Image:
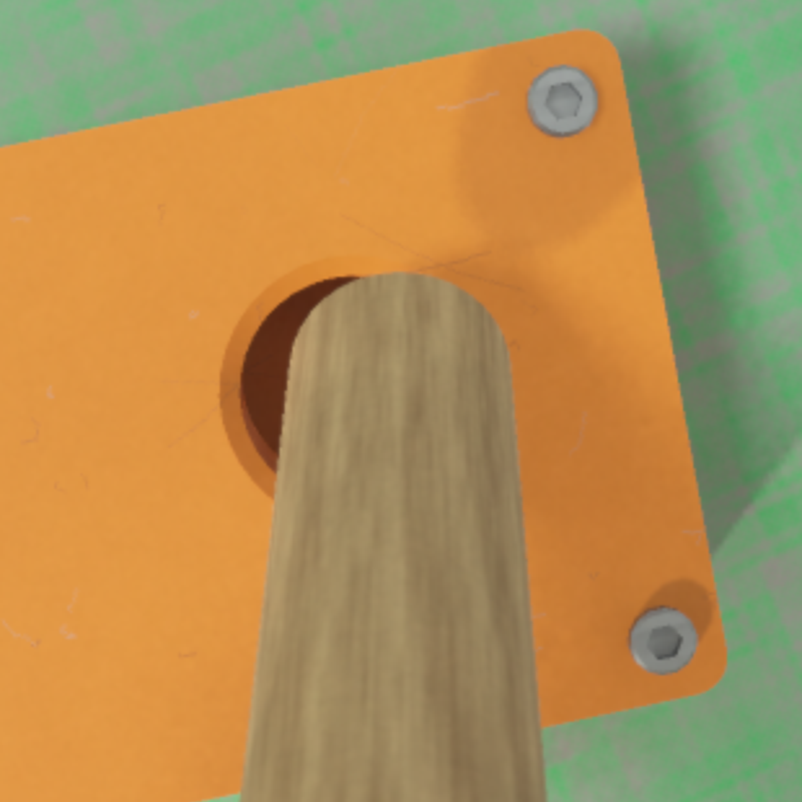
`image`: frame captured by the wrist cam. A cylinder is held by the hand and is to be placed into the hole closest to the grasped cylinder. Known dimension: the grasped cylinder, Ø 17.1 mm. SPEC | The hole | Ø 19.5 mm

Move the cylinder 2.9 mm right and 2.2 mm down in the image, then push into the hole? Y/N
No. That move goes the wrong way. Swing the cylinder's back end 4° right and 24° up in the image, pivoting on its tip. Shift the cylinder 2.9 mm left and 2.2 mm down in the image. Then guide it straight in.
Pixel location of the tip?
[400, 374]
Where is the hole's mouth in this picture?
[355, 392]
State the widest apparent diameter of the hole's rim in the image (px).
232
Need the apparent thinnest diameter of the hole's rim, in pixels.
229
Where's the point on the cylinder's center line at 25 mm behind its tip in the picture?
[397, 542]
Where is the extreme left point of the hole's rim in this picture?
[239, 392]
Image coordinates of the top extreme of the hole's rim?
[354, 275]
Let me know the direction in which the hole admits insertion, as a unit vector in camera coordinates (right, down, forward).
[-0.07, -0.15, 0.99]
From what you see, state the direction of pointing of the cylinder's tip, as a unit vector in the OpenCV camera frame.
[0.01, -0.54, 0.84]
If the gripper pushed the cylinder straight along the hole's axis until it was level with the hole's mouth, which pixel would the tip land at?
[389, 366]
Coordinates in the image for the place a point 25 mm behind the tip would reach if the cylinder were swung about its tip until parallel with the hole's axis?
[425, 391]
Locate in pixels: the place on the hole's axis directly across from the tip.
[363, 402]
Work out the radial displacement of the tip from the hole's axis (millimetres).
3.6
